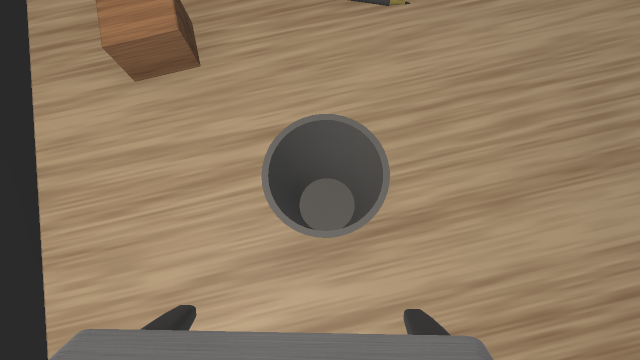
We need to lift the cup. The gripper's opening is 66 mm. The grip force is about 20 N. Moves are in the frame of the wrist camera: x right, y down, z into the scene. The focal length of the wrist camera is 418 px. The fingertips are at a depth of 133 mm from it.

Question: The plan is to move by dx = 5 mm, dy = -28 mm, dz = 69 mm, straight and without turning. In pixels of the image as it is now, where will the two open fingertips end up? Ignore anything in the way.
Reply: [248, 209] and [384, 210]

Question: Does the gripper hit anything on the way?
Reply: No
